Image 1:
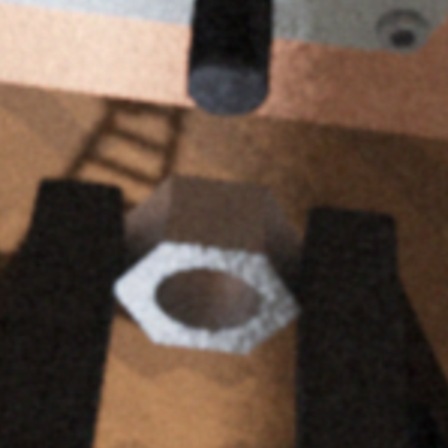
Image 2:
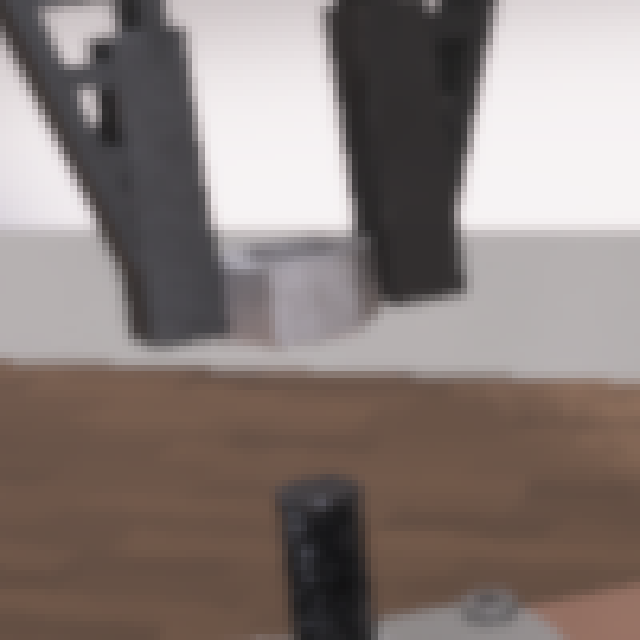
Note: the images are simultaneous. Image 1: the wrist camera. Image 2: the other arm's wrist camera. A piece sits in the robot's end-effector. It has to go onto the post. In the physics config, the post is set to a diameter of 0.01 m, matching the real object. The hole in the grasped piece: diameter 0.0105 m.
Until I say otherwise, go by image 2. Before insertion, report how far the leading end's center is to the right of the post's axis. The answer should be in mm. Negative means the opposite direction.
-0.2

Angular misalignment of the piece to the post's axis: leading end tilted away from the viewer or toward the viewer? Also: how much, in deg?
toward, 2°

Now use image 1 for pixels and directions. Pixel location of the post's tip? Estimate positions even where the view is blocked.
(226, 90)

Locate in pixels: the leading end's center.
(213, 227)

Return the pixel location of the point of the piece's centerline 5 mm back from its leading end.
(209, 269)

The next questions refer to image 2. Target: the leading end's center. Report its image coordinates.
(299, 327)

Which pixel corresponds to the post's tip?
(318, 488)

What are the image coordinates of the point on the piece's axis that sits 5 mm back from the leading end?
(294, 283)

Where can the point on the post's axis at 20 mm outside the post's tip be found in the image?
(299, 312)

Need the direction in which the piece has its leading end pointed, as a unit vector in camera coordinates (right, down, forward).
[0.11, 0.98, 0.18]

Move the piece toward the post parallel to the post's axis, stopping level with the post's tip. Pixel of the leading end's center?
(316, 488)

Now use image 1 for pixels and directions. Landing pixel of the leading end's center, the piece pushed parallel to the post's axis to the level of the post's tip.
(225, 89)
